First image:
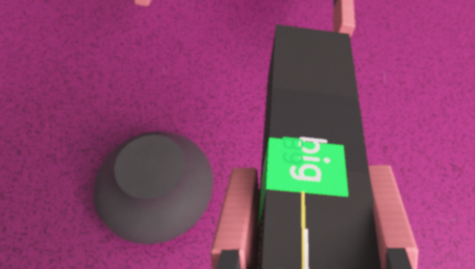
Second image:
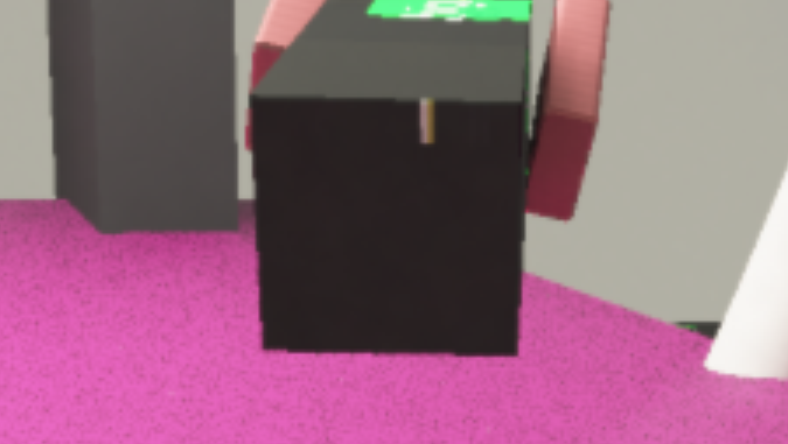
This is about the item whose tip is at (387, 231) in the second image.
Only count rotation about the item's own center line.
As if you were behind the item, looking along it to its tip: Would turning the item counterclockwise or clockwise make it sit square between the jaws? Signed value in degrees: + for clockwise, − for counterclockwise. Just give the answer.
-11

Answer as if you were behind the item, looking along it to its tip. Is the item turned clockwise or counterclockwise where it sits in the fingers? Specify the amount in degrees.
11° clockwise
